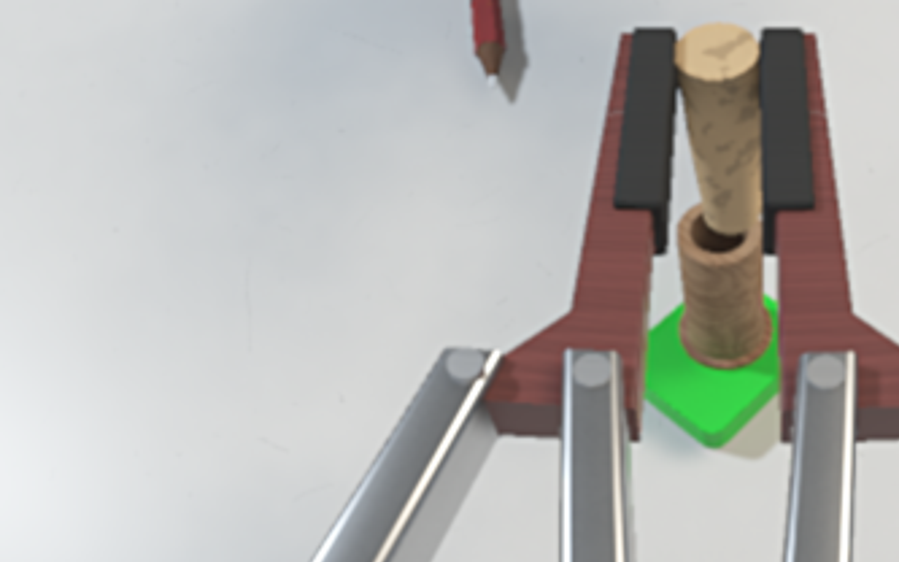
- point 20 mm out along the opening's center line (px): (715, 173)
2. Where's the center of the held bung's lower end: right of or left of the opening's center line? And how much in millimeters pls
right, 2.9 mm
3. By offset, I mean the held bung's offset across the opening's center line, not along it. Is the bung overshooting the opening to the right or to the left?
right
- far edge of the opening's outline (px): (718, 207)
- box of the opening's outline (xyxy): [689, 207, 748, 254]
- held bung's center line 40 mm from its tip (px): (716, 50)
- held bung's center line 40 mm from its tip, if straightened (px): (724, 51)
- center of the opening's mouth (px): (719, 230)
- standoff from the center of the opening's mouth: 40.5 mm
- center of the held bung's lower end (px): (732, 210)
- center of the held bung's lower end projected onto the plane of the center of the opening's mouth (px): (738, 329)
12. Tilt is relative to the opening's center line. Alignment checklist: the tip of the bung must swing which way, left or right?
left
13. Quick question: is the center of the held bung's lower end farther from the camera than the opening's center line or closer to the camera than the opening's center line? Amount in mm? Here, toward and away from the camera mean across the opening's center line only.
closer, 26.5 mm
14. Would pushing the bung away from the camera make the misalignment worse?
No
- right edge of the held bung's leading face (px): (761, 208)
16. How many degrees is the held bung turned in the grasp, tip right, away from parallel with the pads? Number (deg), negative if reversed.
3
